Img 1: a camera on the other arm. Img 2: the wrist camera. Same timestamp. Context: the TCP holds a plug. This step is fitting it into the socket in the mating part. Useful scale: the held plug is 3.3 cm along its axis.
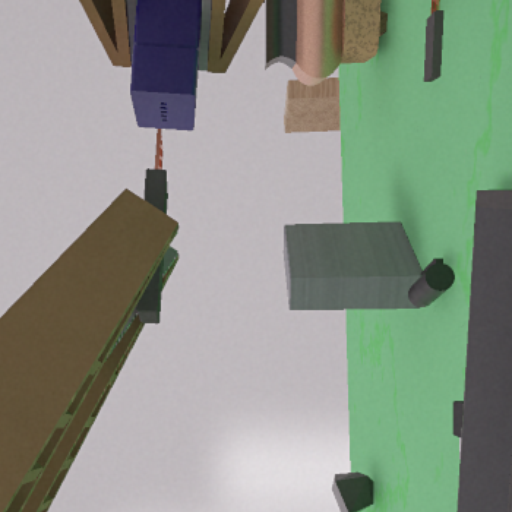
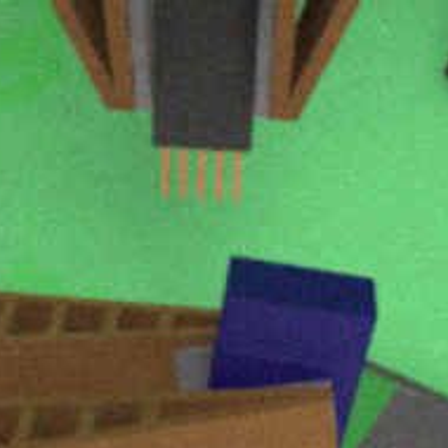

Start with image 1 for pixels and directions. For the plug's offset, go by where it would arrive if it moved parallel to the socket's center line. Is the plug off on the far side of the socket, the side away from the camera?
No
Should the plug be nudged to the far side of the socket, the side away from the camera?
Yes
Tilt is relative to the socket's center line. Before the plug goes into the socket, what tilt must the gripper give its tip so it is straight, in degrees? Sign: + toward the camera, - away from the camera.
+6°
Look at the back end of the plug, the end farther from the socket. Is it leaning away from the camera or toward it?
Toward it
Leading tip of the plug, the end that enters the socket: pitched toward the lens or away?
Away
